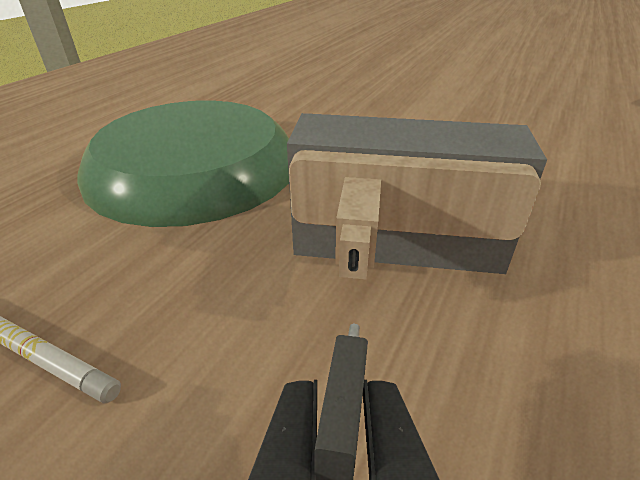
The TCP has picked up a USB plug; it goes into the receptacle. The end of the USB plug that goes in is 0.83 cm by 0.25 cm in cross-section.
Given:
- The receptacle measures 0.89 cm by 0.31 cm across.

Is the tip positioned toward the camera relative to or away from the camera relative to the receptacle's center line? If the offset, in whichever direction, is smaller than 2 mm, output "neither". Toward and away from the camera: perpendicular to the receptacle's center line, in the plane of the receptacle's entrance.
neither
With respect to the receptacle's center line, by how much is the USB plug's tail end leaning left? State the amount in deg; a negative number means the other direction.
2
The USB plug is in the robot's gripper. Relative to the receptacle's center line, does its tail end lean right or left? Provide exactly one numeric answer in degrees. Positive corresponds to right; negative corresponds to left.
-2
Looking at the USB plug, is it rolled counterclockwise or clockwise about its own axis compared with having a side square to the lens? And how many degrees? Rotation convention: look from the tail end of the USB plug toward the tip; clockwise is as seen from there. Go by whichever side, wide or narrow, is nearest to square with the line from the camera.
Counterclockwise, 3 degrees
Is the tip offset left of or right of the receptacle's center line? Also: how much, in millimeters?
Right, 2.6 mm
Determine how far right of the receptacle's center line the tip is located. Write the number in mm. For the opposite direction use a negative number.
2.6
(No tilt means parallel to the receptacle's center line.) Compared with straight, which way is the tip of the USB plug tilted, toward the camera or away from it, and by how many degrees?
Away from the camera, 6°
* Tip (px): (354,335)
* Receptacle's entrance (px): (353,260)
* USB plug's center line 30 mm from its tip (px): (336,450)
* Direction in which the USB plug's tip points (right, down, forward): [0.16, -0.53, 0.84]
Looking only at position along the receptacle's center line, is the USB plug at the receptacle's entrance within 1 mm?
No
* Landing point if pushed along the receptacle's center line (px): (362,261)
